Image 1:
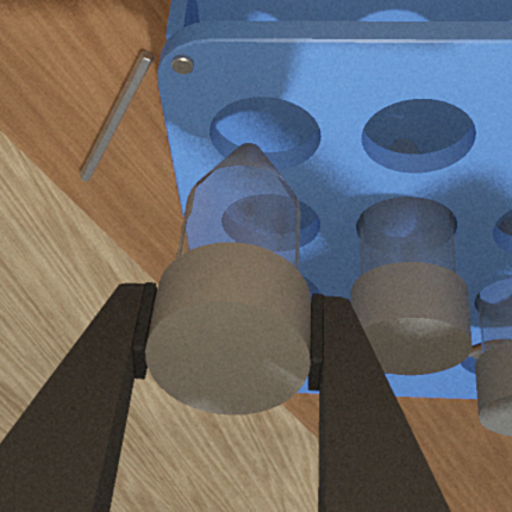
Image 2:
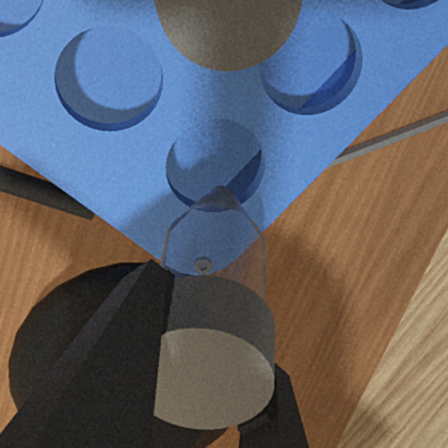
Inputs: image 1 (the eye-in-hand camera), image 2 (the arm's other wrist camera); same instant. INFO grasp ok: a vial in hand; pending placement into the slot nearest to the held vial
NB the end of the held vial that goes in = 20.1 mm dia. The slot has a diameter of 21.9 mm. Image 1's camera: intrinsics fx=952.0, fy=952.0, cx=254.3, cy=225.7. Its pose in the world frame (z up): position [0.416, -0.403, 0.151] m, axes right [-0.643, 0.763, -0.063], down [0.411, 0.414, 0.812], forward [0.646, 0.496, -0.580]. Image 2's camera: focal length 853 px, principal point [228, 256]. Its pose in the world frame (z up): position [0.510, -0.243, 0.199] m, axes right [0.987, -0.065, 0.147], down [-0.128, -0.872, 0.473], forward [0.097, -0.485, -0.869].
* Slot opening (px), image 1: [265, 135]
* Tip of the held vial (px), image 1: [249, 153]
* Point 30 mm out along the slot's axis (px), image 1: [255, 263]
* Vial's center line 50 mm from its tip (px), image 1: [229, 344]
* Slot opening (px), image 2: [215, 167]
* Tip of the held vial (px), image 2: [220, 195]
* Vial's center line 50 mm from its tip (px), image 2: [202, 366]
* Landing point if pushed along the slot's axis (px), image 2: [216, 182]
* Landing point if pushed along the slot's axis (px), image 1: [251, 126]
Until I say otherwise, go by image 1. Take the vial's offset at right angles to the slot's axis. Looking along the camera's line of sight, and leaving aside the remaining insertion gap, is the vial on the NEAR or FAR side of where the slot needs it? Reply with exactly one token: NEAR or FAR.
NEAR
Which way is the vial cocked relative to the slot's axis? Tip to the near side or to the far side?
Far side
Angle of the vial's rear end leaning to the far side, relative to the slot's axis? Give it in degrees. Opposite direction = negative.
-16
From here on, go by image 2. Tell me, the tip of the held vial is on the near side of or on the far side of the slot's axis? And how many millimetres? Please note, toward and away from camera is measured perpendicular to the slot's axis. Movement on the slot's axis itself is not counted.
Far side, 3.5 mm
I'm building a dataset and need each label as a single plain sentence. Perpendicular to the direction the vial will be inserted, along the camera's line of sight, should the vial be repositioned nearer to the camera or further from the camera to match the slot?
It should be repositioned nearer to the camera.
